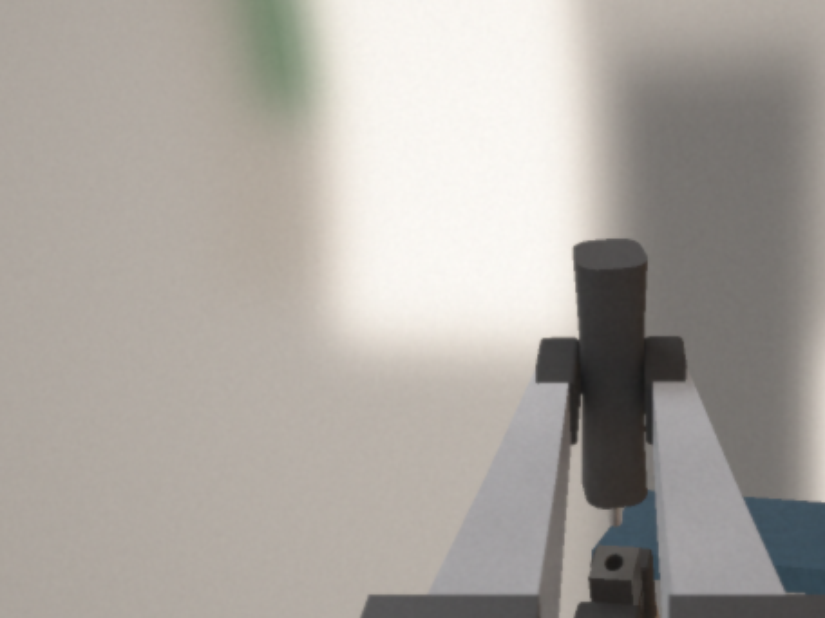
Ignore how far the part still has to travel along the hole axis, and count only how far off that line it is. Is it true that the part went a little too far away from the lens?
Yes

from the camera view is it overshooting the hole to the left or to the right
to the right

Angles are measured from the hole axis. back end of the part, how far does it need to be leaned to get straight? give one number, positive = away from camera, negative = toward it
+5.8°

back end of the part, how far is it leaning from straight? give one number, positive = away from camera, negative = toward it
-5.8°

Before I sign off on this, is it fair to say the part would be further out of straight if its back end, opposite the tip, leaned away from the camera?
No

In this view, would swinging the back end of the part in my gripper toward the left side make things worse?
No

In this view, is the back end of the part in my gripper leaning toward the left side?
No

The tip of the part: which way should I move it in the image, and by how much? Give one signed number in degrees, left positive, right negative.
-3.1°
